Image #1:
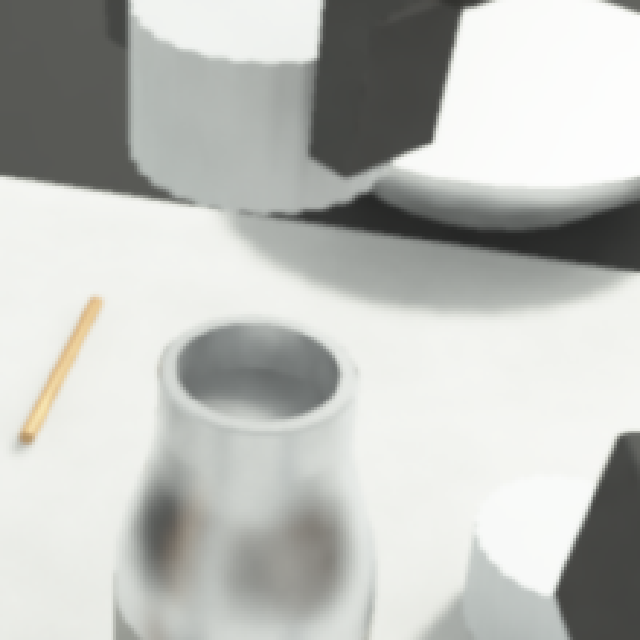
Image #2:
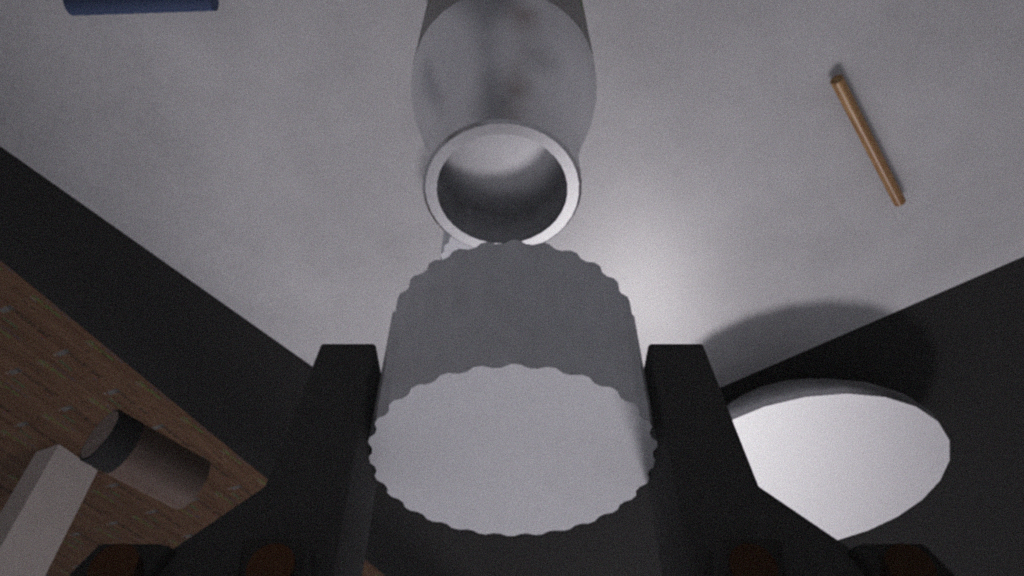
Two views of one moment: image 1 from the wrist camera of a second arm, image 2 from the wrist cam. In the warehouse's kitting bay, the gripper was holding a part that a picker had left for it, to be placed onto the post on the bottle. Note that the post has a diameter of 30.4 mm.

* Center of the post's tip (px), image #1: [257, 369]
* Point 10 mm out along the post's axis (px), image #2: [501, 223]
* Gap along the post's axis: 38.6 mm
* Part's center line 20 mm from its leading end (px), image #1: [267, 14]
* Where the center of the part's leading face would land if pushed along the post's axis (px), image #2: [512, 189]
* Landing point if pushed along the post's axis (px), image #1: [245, 364]
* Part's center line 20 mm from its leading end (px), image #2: [512, 447]

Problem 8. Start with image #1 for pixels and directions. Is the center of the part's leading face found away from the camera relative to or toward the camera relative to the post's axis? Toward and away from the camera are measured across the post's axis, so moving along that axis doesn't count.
Away

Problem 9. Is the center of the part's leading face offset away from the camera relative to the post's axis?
Yes
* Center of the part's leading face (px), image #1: [259, 144]
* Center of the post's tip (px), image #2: [502, 192]
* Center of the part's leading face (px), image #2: [513, 336]

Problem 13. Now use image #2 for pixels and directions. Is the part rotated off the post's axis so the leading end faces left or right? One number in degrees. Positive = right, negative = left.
0

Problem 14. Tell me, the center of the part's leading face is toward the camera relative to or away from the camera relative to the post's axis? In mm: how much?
Toward, 0.6 mm
